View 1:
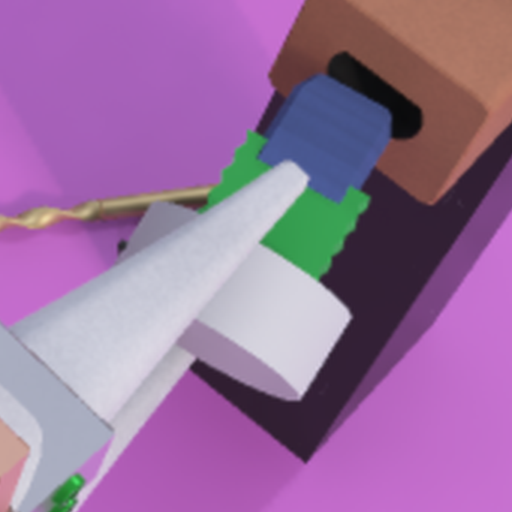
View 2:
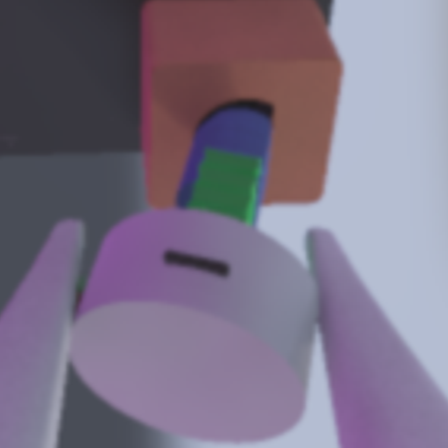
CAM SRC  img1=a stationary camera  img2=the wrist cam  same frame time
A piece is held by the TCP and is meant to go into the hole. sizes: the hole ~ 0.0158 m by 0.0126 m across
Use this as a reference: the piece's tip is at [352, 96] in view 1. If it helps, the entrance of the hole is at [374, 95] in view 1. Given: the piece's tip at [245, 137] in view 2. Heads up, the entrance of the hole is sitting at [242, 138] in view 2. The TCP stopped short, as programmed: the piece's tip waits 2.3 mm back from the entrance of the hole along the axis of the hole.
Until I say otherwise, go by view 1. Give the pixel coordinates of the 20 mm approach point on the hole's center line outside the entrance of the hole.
[286, 188]
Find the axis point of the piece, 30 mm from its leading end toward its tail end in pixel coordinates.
[238, 279]
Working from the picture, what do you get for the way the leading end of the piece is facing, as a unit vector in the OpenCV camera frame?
[0.53, -0.84, 0.04]
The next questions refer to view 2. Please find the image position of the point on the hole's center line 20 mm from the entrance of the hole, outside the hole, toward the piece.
[264, 230]
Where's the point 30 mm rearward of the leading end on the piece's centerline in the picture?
[201, 306]
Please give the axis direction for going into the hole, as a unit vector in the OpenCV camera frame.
[-0.08, -0.53, 0.85]
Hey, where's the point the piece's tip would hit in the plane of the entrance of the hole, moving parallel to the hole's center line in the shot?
[243, 127]
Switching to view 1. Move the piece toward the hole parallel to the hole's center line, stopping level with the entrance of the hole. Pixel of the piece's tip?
[362, 86]
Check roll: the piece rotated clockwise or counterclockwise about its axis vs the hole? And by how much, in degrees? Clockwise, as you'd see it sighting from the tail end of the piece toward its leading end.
Counterclockwise, 1°
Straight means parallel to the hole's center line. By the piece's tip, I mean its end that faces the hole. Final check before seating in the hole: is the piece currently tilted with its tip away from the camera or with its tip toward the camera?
It is tilted with its tip 18° toward the camera.
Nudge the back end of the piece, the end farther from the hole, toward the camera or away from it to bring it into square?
Toward the camera
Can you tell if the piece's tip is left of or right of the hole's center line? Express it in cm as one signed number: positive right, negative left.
-0.21
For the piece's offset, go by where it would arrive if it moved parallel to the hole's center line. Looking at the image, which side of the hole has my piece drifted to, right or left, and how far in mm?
Left, 2.1 mm
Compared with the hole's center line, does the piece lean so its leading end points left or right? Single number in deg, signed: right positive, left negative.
-11
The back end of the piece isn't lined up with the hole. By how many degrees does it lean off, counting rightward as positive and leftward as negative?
+11°
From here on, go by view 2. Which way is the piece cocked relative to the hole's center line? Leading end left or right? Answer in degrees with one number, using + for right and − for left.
21
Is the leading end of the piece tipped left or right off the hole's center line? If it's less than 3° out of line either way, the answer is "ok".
Right
